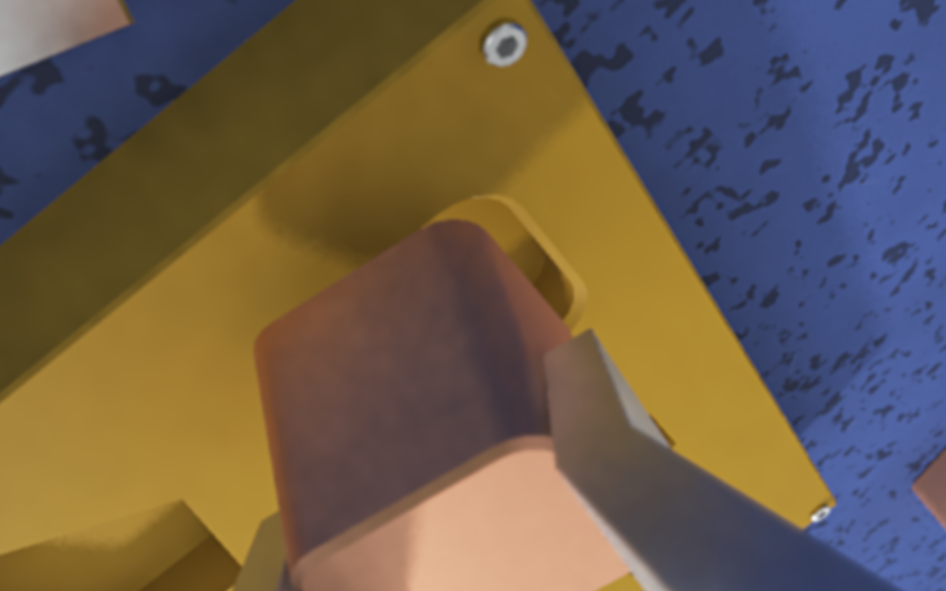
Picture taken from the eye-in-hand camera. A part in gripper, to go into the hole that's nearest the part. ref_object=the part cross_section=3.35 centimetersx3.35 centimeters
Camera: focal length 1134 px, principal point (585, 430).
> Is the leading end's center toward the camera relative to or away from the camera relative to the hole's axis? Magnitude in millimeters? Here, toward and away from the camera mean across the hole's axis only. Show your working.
Leading end at (420, 343), hole at (445, 332)
Gap along the axis ≈ 11.5 mm
Pushed straight in, it lands at (385, 285)
Its miss has a component of 70.8 px toward the camera
Scale that way ≈ 4.52 px/mm
Offset = 70.8 / 4.52 = 15.7 mm
Answer: Toward, 15.7 mm
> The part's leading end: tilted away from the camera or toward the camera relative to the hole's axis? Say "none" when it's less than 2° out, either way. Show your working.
If it were straight, the part would be seen about 52° from end-on
It's seen about 46° from end-on
Its tail end leans 52 - 46 = 6° toward the camera, so its leading end points away from the camera
Answer: Away
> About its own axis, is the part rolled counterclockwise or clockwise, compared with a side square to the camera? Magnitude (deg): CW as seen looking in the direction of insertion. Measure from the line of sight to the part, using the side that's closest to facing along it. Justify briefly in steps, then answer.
Across its leading end, its midline runs from (322, 402) to (522, 281)
Square to the camera, that would run from (301, 376) to (536, 311)
So it's rolled about 22° counterclockwise
Answer: Counterclockwise, 22°
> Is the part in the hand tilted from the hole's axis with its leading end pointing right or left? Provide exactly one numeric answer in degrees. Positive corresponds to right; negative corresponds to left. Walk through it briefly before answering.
Leading end at (420, 343)
30 mm back along its center line: (473, 526)
If it were straight, that would be at (525, 517)
The difference has a component of 48.1 px left
At about 8.65 px/mm, that's 48.1 / 8.65 = 5.6 mm
Its tail end leans asin(5.6 / 30) = 11° that way, so its leading end points right
Answer: +11
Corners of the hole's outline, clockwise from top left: (268, 359), (489, 184), (593, 309), (409, 451)
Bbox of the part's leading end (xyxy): [243, 206, 576, 454]
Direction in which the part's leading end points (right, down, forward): [-0.29, -0.75, 0.60]
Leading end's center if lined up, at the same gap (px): (479, 386)
